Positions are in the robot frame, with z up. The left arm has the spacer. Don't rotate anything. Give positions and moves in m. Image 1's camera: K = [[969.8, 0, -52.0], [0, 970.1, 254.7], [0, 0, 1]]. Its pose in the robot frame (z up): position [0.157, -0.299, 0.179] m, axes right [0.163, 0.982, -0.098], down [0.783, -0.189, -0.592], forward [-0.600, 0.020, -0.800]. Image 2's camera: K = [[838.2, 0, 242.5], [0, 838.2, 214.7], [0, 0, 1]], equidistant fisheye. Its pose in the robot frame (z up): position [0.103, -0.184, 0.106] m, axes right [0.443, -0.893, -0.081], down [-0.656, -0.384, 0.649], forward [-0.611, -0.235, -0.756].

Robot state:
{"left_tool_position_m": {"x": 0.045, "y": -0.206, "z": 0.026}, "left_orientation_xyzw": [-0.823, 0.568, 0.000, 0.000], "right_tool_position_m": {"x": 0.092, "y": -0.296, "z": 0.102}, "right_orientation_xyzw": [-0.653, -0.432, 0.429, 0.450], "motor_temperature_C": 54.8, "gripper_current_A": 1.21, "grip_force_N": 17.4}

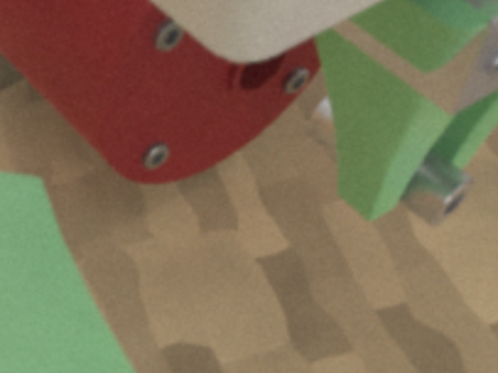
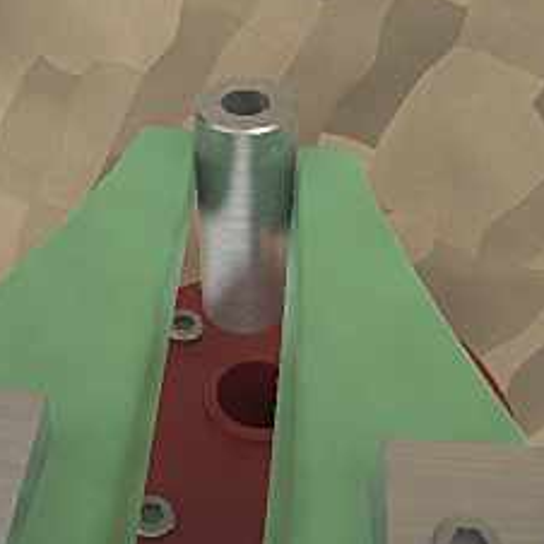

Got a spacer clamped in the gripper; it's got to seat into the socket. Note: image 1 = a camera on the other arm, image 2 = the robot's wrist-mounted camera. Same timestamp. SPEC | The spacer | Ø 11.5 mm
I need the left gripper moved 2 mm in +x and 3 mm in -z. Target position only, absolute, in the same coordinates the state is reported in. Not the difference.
{"x": 0.047, "y": -0.206, "z": 0.023}
